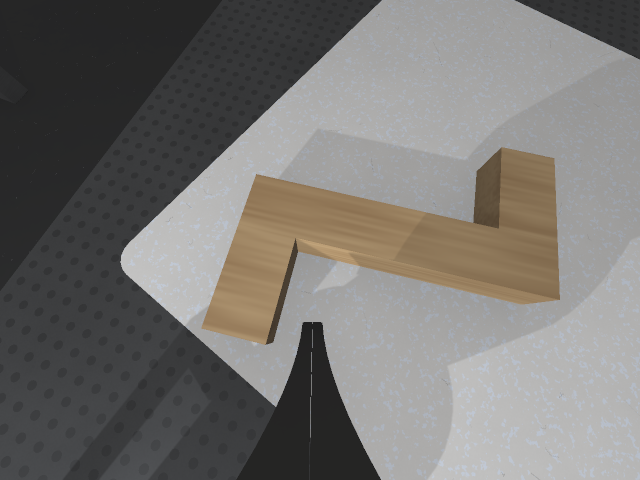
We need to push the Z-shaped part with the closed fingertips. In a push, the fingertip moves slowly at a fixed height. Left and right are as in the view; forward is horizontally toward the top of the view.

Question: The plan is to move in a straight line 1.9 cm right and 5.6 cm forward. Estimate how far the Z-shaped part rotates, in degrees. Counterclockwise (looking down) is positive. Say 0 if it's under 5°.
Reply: -12
